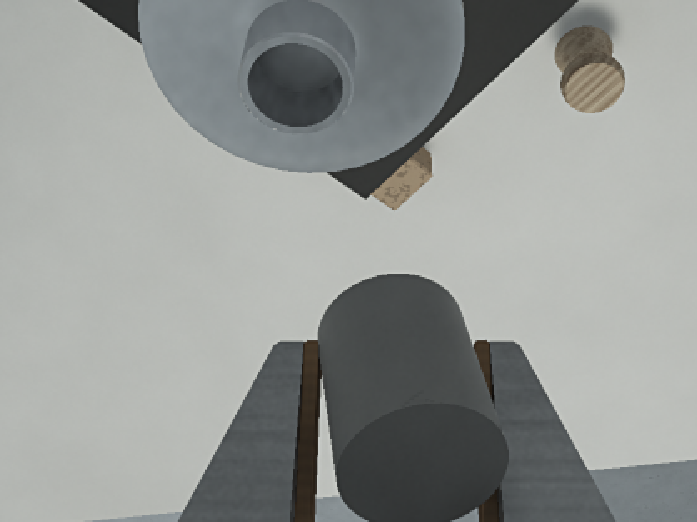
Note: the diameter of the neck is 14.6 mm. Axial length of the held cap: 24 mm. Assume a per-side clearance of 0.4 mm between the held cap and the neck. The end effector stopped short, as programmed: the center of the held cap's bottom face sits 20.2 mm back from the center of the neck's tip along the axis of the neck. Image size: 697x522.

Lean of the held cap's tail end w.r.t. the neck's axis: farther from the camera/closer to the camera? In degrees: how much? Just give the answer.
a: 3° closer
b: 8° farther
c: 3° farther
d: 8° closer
d
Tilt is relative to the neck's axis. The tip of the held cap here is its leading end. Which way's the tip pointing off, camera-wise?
Away from the camera.
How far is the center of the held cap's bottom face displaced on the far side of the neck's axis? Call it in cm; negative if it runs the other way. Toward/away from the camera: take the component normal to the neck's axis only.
2.2
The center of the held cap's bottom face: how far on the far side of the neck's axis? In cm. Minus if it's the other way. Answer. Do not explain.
2.2
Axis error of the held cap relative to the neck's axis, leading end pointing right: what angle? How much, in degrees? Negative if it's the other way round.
-8
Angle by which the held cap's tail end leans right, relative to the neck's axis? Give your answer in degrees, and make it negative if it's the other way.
8
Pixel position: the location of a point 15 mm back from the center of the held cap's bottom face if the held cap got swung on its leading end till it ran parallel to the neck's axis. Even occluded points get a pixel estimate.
(390, 425)
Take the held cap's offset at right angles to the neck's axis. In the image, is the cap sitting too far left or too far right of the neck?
Right
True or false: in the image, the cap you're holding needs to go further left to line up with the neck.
True
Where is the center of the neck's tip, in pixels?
(295, 86)
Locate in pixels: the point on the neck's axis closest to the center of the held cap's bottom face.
(281, 181)
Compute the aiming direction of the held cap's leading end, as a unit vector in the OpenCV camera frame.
[-0.15, -0.56, 0.81]
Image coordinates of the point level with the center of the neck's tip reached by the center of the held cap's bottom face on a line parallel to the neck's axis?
(391, 232)
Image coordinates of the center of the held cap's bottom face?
(390, 332)
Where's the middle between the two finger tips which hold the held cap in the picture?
(396, 348)
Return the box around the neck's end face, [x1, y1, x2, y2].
[237, 33, 353, 135]
